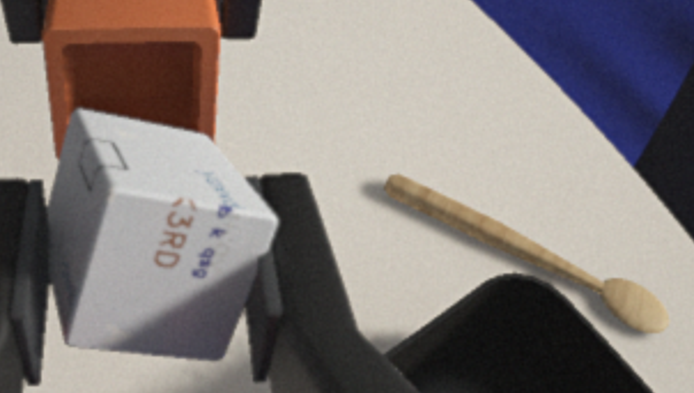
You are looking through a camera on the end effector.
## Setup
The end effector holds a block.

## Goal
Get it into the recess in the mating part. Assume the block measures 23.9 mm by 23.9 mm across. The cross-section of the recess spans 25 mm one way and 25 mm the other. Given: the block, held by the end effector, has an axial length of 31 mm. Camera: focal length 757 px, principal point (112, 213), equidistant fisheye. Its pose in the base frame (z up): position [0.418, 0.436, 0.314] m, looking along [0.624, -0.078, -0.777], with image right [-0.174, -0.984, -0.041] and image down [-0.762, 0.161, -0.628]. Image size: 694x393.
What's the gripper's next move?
Swing the block's tail end 12° left and 18° to the far side, pivoting on its leading end. Turn it 19° counterclockwise, as seen from its tail end. Move the block 1.6 mm right and 2.5 mm to the near side. Then guide it straight in.
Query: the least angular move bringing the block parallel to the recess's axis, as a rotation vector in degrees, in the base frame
[-5, -17, -13]
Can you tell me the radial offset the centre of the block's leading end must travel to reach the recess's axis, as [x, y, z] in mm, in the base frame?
[0.0, -1.7, 2.5]
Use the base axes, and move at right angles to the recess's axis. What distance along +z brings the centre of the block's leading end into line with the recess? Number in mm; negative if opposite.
2.5
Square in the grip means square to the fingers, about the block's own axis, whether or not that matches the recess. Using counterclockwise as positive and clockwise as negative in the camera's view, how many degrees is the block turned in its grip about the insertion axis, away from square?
-17°
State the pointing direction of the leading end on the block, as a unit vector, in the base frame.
[0.91, 0.05, -0.40]
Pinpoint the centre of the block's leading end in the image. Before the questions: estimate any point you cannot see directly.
(123, 187)
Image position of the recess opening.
(133, 99)
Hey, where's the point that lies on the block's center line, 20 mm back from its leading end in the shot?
(151, 244)
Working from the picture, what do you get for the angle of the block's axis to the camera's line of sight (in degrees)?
27
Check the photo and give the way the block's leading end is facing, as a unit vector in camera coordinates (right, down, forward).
[-0.19, -0.44, 0.88]
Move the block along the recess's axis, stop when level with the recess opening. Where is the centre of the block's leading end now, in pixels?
(124, 110)
